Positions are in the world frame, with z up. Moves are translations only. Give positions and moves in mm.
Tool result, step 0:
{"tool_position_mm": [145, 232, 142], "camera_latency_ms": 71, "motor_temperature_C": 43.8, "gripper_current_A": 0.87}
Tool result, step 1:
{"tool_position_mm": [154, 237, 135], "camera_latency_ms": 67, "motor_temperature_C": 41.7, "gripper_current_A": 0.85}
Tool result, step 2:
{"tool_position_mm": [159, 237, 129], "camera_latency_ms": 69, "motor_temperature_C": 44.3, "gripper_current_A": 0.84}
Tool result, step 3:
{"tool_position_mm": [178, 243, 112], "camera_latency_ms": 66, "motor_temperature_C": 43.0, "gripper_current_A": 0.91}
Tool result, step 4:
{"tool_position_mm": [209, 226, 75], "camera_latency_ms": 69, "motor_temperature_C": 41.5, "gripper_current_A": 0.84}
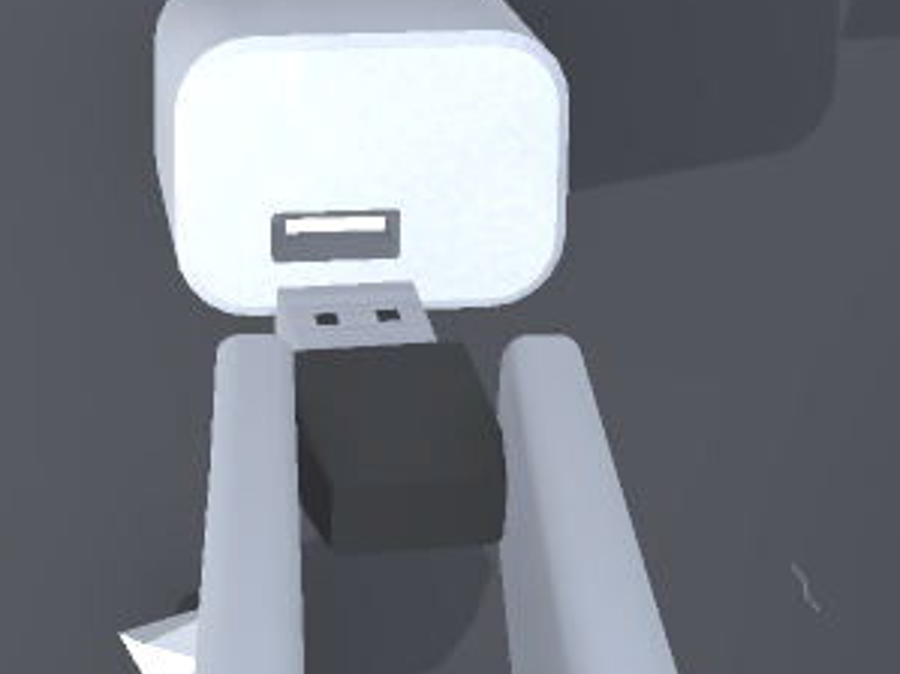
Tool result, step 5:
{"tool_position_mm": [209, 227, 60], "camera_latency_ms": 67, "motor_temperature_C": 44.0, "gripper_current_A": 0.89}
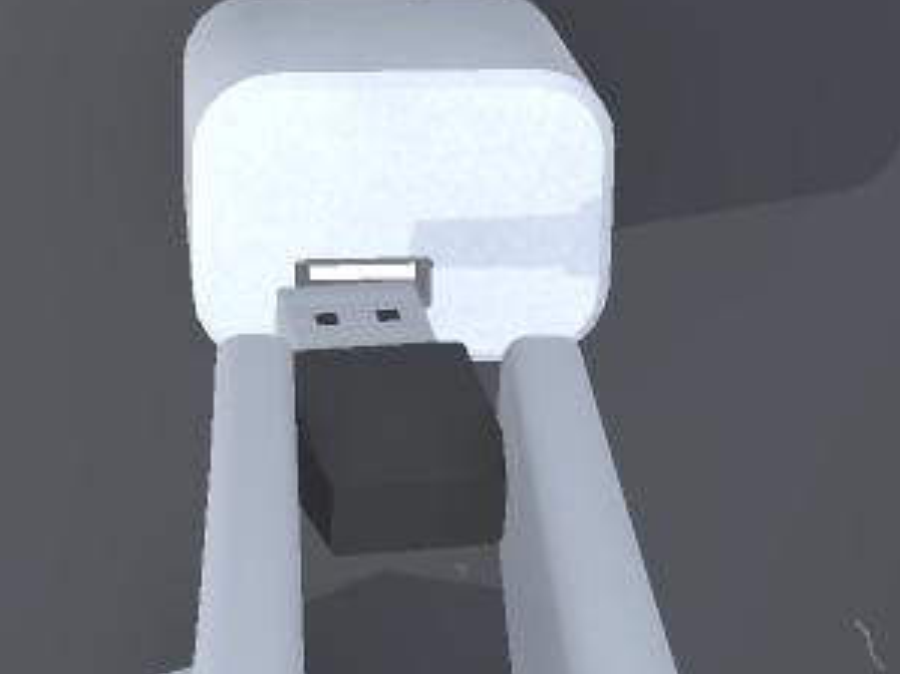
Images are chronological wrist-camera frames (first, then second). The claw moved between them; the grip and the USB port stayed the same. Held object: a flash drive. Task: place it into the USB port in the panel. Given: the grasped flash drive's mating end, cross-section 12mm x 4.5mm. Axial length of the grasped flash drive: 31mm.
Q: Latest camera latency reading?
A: 67 ms
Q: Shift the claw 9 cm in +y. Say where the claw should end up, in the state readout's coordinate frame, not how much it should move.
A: [209, 317, 60]
